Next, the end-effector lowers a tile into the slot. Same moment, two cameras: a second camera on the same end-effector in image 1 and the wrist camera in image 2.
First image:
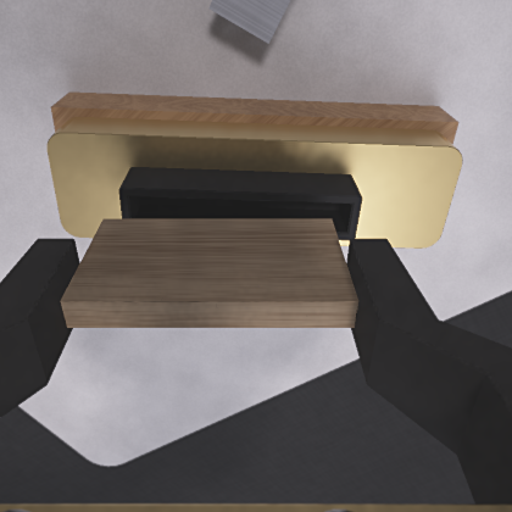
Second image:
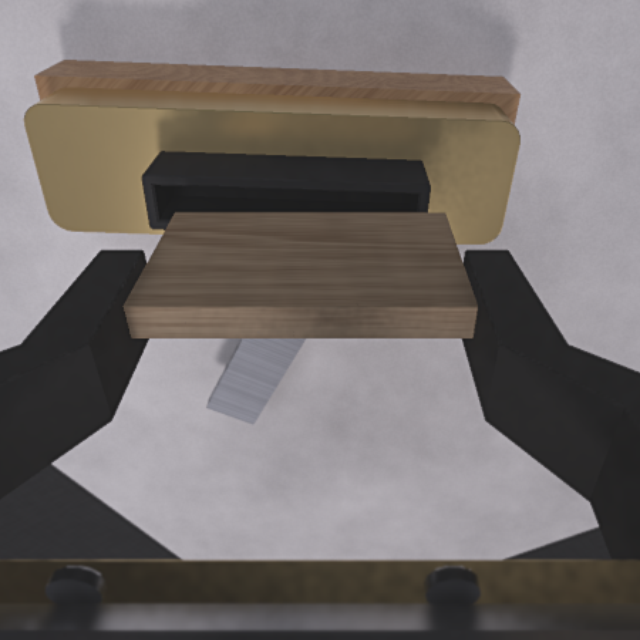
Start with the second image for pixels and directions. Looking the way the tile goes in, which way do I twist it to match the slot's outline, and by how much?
Clockwise, 2°

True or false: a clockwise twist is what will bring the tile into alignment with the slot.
True

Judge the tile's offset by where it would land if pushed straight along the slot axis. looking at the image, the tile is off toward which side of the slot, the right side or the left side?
the right side

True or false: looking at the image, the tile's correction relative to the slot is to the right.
False

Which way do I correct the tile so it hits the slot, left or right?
left
